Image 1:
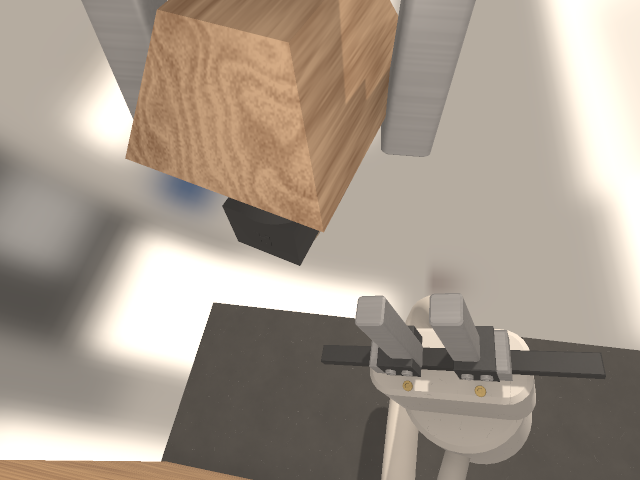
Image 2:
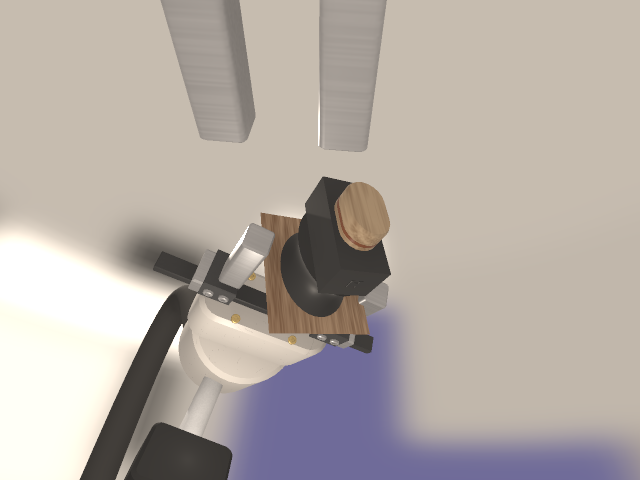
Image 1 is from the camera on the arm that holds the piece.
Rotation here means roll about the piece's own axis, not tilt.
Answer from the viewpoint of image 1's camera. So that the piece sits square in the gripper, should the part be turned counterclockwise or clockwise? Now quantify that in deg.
19 deg counterclockwise

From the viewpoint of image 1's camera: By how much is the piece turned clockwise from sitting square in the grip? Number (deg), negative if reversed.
19
